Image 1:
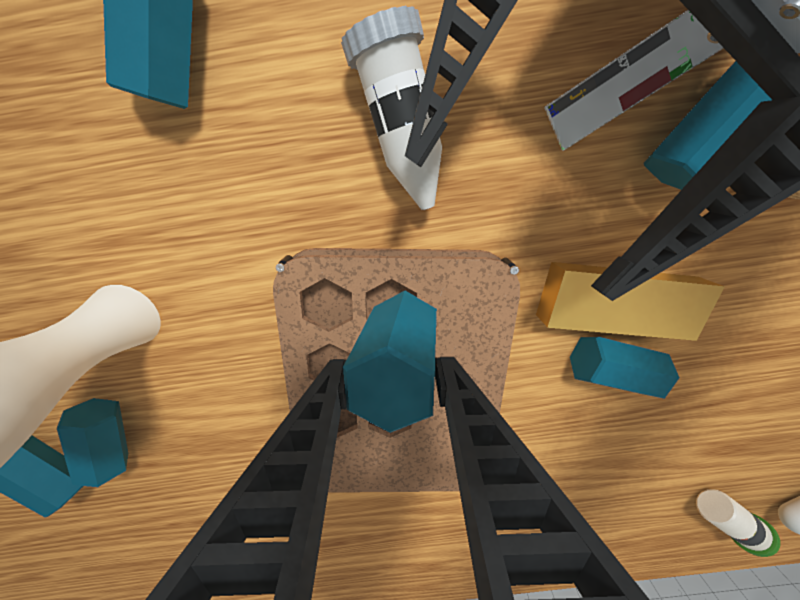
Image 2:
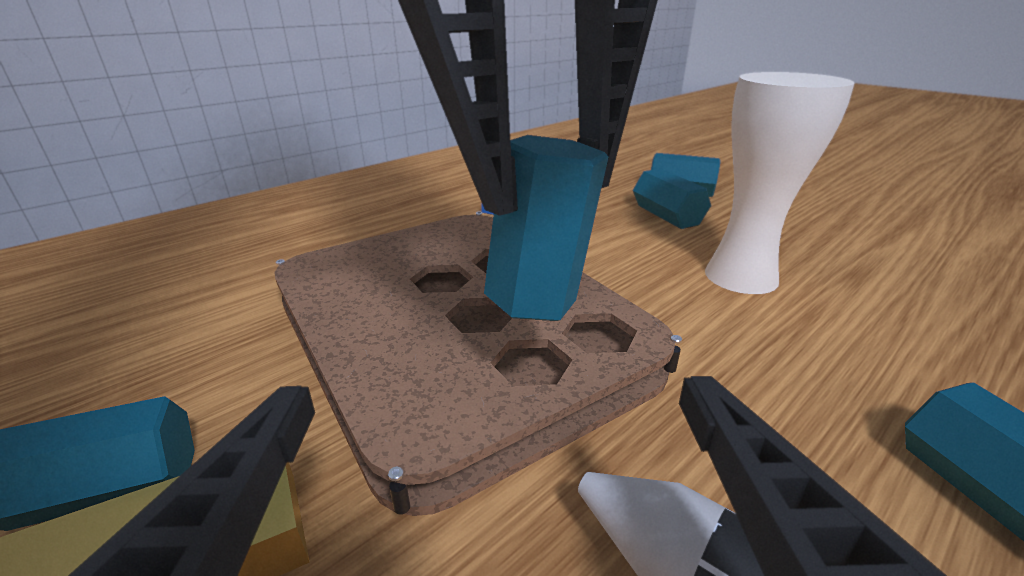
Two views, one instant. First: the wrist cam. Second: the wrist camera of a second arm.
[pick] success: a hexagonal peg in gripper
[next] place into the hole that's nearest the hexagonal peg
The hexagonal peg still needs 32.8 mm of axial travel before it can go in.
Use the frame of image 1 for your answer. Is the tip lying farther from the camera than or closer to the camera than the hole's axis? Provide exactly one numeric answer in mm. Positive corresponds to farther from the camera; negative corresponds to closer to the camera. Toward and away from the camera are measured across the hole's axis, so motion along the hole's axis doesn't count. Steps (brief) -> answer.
Image 1: tip at (405, 323), hole at (391, 306)
Image 2: tip at (530, 300), hole at (531, 361)
Let g be the gap along the axis, d the offset away from image 1's camera, and s the offset to the right in image 1
s ≈ 6.4 mm
In image 1 it looks 7.2 mm out along the axis: 0.41 g + 0.91 d - 0.04 s = 7.2
In image 2 it looks 19.8 mm out along the axis: 0.78 g + 0.49 d - 0.39 s = 19.8
Solving: g = 32.7 mm, d = -6.5 mm
=> -6.5
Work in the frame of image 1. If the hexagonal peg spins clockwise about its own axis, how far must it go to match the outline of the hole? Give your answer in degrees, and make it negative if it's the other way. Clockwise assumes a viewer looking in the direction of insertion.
2
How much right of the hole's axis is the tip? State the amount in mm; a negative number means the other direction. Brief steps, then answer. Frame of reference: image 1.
Tip at (405, 323), hole at (391, 306)
Gap along the axis ≈ 32.8 mm
Pushed straight in, it lands at (403, 294)
Its miss has a component of 12.2 px right
Scale that way ≈ 1.9 px/mm
Offset = 12.2 / 1.9 = 6.4 mm
=> 6.4
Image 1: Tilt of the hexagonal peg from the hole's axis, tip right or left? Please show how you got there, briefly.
Tip at (405, 323)
30 mm back along its center line: (396, 359)
If it were straight, that would be at (408, 362)
The difference has a component of 11.9 px left
At about 2.88 px/mm, that's 11.9 / 2.88 = 4.1 mm
Its rear end leans asin(4.1 / 30) = 8° that way, so its tip points right
=> Right
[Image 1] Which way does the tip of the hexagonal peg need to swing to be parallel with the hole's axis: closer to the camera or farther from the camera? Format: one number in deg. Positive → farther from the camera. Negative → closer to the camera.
-2
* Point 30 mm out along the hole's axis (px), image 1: (391, 333)
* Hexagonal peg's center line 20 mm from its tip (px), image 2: (539, 244)
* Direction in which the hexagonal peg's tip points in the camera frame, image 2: [-0.13, 0.87, 0.48]
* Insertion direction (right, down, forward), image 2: [0.01, 0.85, 0.52]
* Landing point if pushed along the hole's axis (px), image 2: (528, 377)
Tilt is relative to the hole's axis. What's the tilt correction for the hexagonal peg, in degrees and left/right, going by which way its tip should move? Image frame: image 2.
8° right
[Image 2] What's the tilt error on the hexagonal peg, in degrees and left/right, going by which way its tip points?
8° left
